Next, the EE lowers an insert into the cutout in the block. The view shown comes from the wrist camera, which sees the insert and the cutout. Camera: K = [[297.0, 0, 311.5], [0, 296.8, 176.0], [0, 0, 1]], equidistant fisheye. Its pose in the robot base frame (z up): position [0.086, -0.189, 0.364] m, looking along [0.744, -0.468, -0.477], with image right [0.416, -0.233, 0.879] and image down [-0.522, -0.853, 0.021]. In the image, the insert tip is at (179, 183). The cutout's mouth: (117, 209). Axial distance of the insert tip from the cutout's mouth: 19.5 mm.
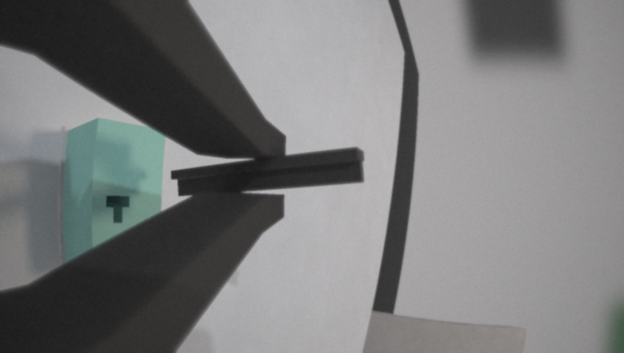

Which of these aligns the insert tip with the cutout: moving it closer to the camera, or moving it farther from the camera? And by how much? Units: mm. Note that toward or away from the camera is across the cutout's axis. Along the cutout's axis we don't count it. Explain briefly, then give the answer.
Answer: Leading end at (179, 183), cutout at (117, 209)
Gap along the axis ≈ 19.5 mm
Pushed straight in, it lands at (152, 181)
Its miss has a component of 30.8 px farther from the camera
Scale that way ≈ 2.16 px/mm
Offset = 30.8 / 2.16 = 14.3 mm
Final answer: closer, 14.3 mm

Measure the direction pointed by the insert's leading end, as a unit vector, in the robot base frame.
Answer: [-0.19, -0.01, -0.98]

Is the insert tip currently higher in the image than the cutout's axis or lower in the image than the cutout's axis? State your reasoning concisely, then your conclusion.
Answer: Leading end at (179, 183), cutout at (117, 209)
Gap along the axis ≈ 19.5 mm
Pushed straight in, it lands at (152, 181)
Its miss has a component of 32.6 px up in the image
Scale that way ≈ 2.57 px/mm
Offset = 32.6 / 2.57 = 12.7 mm
Final answer: higher

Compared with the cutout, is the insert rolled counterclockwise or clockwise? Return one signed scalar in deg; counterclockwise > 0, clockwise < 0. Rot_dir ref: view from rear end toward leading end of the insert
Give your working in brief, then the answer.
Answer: Across its leading end, its midline runs from (178, 171) to (180, 196)
Matched to the cutout, that would run from (179, 171) to (179, 196)
So it's rolled about 2° counterclockwise
Final answer: 2

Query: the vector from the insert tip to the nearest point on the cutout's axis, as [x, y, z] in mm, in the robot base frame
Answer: [-19.1, -0.2, 0.0]

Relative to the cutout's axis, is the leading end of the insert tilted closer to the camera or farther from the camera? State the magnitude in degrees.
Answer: closer, 8 degrees

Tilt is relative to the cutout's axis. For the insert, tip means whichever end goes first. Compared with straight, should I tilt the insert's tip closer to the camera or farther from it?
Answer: Farther from the camera.

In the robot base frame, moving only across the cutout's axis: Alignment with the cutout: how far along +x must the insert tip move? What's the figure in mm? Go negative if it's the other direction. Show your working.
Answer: Move down in the image ≈ 12.7 mm, along [-0.66, -0.75, 0.00]
Move farther from the camera ≈ -14.2 mm, along [0.75, -0.66, 0.00]
x: 12.7 × -0.66 + -14.2 × 0.75 = -19.0 mm
Final answer: -19.0

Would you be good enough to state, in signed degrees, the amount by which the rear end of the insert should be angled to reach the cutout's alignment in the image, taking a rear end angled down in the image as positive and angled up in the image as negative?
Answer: +8°

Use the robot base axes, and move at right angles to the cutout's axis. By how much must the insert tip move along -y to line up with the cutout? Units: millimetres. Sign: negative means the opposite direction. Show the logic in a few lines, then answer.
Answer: Move down in the image ≈ 12.7 mm, along [-0.66, -0.75, 0.00]
Move farther from the camera ≈ -14.2 mm, along [0.75, -0.66, 0.00]
y: 12.7 × -0.75 + -14.2 × -0.66 = -0.2 mm
Final answer: 0.2
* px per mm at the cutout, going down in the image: 2.7
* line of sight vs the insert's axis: 45 degrees
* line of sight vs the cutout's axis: 25 degrees
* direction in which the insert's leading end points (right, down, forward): [-0.94, 0.09, 0.33]
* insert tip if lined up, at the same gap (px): (141, 215)
